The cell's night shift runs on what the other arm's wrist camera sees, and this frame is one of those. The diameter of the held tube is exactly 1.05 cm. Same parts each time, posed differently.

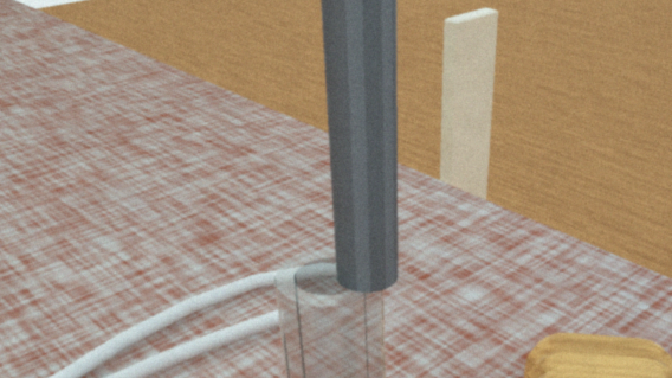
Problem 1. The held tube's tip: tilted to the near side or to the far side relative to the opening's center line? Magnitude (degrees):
1° to the near side
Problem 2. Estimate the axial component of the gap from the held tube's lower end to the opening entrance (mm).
0.2

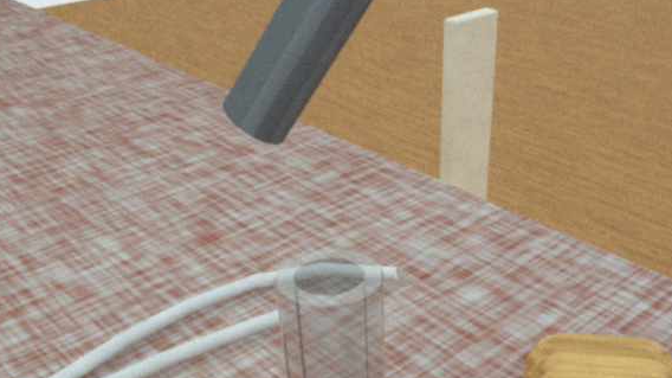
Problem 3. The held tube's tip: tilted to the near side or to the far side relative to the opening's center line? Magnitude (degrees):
7° to the far side
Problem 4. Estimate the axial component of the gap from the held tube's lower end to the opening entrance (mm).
27.2

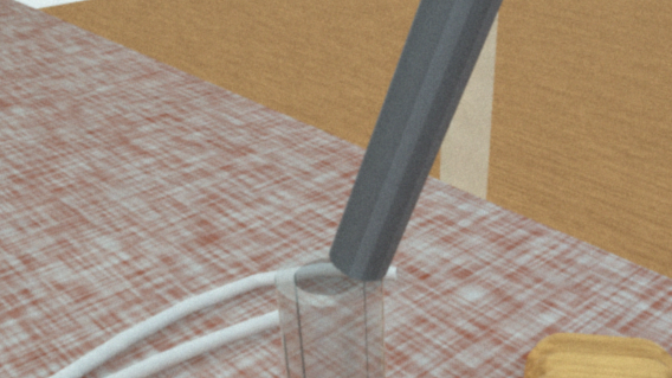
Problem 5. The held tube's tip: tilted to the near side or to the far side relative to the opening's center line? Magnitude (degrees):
5° to the far side
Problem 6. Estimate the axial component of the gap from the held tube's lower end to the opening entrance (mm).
2.2

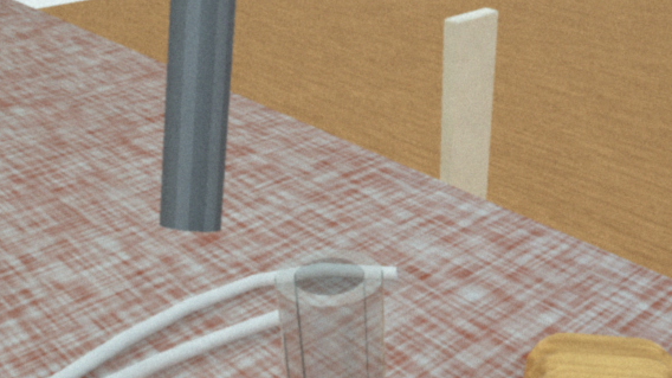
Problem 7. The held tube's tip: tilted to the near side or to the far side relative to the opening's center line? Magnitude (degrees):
20° to the near side
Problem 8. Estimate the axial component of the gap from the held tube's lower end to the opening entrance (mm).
5.2

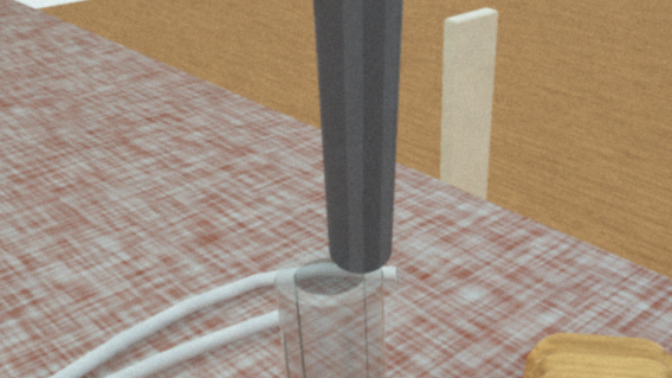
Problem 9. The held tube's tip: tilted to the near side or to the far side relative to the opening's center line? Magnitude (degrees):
22° to the far side
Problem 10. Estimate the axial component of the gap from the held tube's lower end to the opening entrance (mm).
6.0

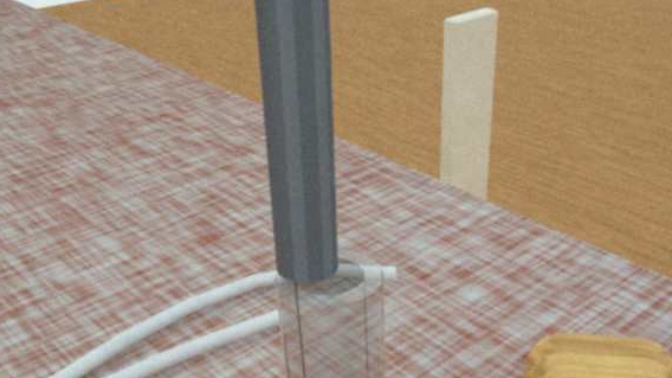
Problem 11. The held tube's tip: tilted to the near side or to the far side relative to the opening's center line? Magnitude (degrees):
2° to the near side
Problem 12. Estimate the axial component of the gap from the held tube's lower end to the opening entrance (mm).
1.6
